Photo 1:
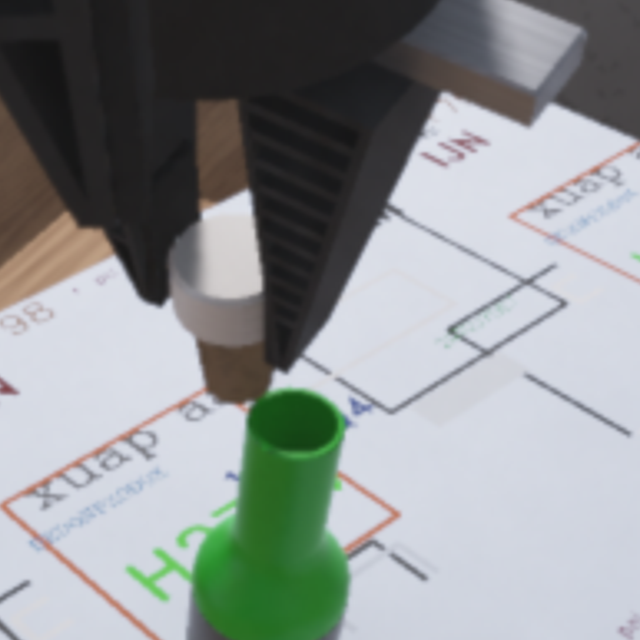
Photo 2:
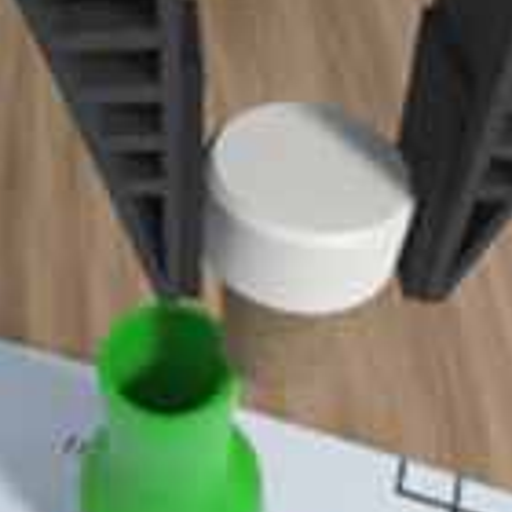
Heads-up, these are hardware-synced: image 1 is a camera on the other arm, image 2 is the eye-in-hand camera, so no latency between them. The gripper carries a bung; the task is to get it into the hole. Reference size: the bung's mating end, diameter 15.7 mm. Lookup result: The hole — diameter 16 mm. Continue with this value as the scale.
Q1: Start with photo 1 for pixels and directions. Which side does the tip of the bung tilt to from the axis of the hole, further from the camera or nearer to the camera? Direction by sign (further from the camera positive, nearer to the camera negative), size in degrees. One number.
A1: 6

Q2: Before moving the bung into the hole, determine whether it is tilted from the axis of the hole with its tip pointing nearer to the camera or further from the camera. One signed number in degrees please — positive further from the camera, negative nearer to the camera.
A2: 6

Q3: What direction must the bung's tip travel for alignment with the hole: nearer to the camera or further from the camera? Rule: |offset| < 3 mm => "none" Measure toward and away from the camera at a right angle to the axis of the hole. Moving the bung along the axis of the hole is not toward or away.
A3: Nearer

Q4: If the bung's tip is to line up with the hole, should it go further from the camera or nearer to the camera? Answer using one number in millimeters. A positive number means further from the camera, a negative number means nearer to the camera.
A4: -6
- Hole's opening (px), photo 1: (296, 421)
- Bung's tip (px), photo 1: (238, 376)
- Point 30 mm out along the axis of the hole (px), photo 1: (315, 300)
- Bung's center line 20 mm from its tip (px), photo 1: (234, 302)
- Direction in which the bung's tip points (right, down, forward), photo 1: [0.06, 0.55, 0.83]
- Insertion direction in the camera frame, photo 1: [-0.06, 0.62, 0.79]
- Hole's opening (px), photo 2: (168, 361)
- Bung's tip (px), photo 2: (272, 347)
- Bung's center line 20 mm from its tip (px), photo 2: (295, 241)
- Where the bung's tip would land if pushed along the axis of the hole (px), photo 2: (269, 360)
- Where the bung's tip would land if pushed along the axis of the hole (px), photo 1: (237, 390)
